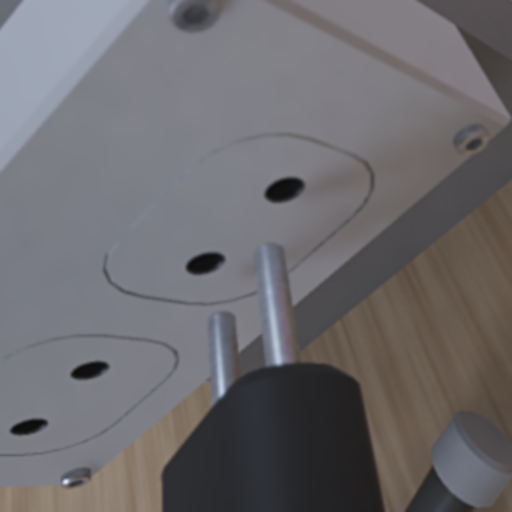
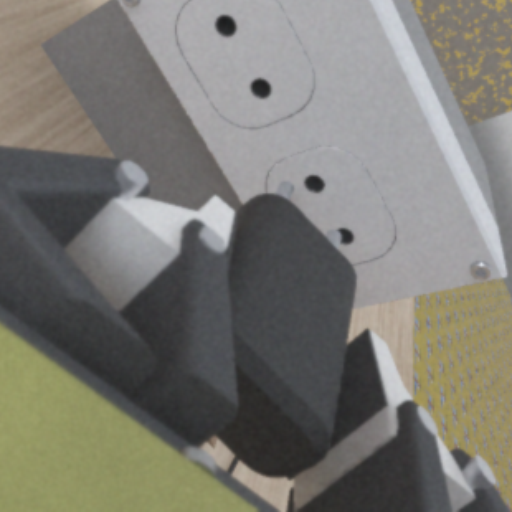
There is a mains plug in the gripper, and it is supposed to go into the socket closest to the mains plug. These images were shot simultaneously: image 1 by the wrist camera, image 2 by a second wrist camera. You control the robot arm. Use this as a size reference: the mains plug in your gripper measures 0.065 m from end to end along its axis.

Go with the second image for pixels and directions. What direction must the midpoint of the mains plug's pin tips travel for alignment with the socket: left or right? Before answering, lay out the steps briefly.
Leading end at x=310, y=211, socket at x=329, y=210
Gap along the axis ≈ 6.1 mm
Pushed straight in, it lands at x=314, y=199
Its miss has a component of 17.4 px left
Scale that way ≈ 3.48 px/mm
Offset = 17.4 / 3.48 = 5.0 mm
=> right

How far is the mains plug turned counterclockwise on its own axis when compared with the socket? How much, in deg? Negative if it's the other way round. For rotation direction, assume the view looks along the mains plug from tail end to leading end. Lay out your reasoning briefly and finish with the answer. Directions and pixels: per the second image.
Across its leading end, its midline runs from x=281, y=181 to x=338, y=240
Matched to the socket, that would run from x=291, y=175 to x=328, y=245
So it's rolled about 17° counterclockwise
=> 17

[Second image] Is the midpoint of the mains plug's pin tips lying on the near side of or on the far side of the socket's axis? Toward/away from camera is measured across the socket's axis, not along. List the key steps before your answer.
The second image: leading end at x=310, y=211, socket at x=329, y=210
The first image: leading end at x=243, y=284, socket at x=244, y=227
Let g be the gap along the axis, d the offset away from the second image's camera, and s the offset to the right in the second image
s ≈ -5.0 mm
In the second image it looks 1.8 mm out along the axis: 0.59 g + 0.81 d + 0.02 s = 1.8
In the first image it looks 7.8 mm out along the axis: 0.84 g - 0.01 d - 0.54 s = 7.8
Solving: g = 6.0 mm, d = -2.1 mm
=> near side

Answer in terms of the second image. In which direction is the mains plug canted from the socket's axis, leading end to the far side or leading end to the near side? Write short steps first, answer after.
Leading end at x=310, y=211
50 mm back along its center line: x=260, y=340
If it were straight, that would be at x=254, y=359
The difference has a component of 18.6 px to the near side
At about 3.59 px/mm, that's 18.6 / 3.59 = 5.2 mm
Its tail end leans asin(5.2 / 50) = 6° that way, so its leading end points to the far side
=> far side

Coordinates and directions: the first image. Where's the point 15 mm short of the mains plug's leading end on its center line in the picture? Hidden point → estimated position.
x=253, y=386

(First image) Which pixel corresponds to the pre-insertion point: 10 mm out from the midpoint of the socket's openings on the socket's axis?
x=258, y=287

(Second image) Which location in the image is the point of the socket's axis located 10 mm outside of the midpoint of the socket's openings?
x=322, y=231

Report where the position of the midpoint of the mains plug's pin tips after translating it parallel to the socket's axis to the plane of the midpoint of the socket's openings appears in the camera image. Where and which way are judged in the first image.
x=235, y=249
